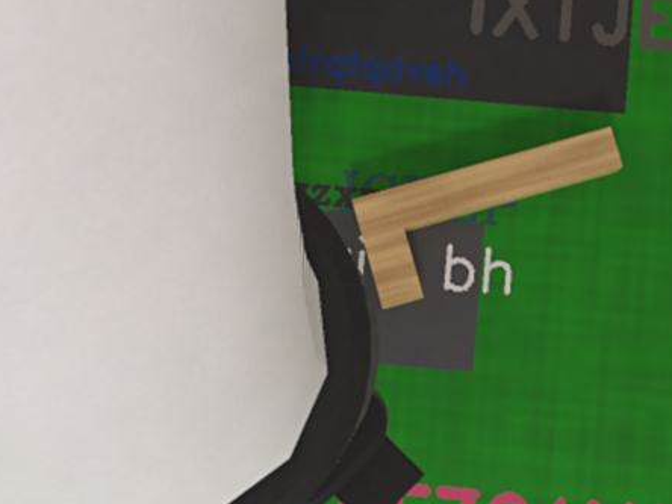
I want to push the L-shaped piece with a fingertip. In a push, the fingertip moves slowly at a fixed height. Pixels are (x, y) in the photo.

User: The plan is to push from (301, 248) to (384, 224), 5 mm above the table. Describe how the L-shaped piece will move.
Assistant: It slides along with almost no turn.
